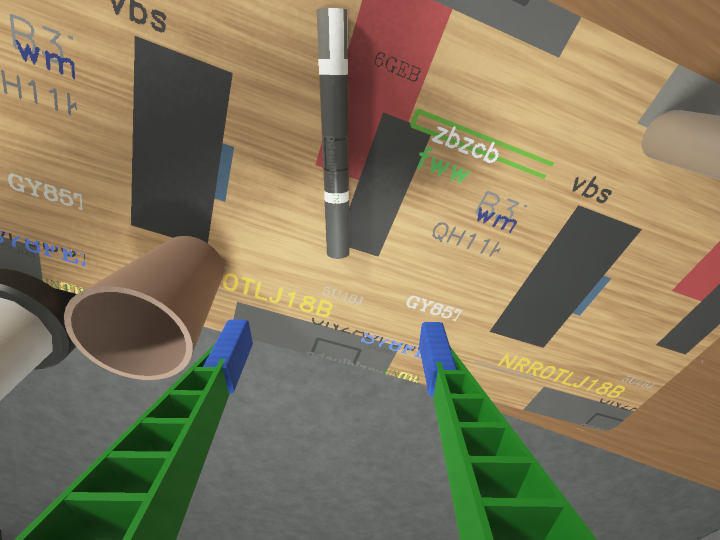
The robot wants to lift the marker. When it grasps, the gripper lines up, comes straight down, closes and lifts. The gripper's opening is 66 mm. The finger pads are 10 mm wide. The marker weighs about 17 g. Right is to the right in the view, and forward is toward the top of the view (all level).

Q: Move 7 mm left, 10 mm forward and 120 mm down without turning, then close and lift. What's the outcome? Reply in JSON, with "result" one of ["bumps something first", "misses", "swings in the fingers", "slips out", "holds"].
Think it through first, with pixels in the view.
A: Open fingertips: [288, 202] and [386, 203]
Their height above the table: 3 mm
Way in: clear.
The fingers overlap it by 13 mm from their tips.
Width at the pads: 15 mm
Once gripped, the pads press on it head-on.
Weight: about 17 g
Center of mass: [335, 152], 32 mm horizontally from the middle of where it's gripped
The pads can hold that.
Answer: {"result": "holds"}

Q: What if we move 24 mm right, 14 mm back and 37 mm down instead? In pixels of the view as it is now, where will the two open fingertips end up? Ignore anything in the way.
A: [323, 304] and [454, 306]

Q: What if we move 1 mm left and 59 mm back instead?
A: [268, 427] and [406, 429]

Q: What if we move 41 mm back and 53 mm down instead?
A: [287, 327] and [401, 328]

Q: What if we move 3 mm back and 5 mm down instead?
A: [256, 330] and [417, 332]
